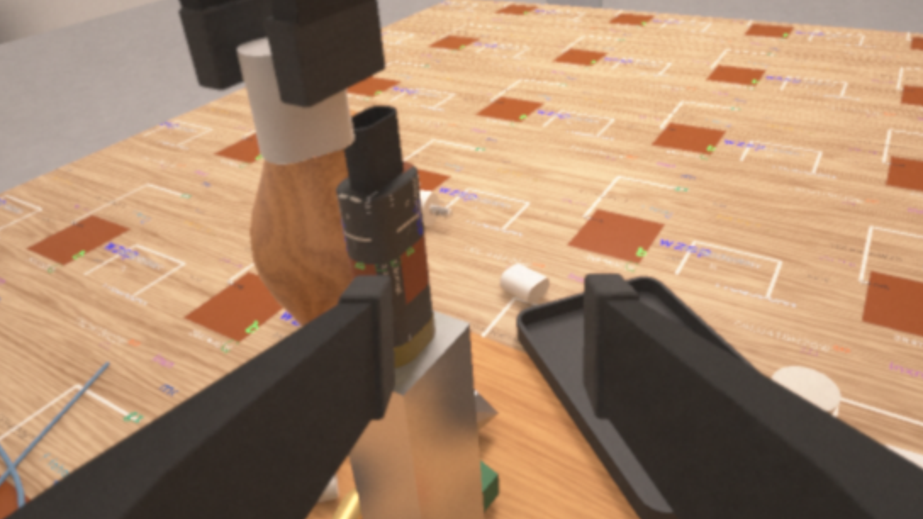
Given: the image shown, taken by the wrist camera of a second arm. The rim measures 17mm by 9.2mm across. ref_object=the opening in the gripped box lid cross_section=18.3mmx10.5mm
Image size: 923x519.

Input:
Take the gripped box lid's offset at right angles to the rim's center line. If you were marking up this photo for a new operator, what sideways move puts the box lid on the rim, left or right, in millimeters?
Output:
Right, 15.2 mm
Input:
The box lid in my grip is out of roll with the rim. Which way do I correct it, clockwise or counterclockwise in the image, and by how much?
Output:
Counterclockwise, by 23°.
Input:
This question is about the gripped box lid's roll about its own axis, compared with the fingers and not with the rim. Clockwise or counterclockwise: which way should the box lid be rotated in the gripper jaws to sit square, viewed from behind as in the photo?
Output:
Counterclockwise
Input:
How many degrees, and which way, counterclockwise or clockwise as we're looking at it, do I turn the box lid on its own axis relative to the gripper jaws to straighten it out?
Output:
23 degrees counterclockwise
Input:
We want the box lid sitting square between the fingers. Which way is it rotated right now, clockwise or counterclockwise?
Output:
Right now it's rotated clockwise, by 23°.
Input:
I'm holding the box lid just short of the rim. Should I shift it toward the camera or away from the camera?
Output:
I should shift it away from the camera.
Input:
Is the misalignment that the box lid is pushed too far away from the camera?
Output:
No
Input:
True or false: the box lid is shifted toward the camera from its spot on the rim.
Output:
True
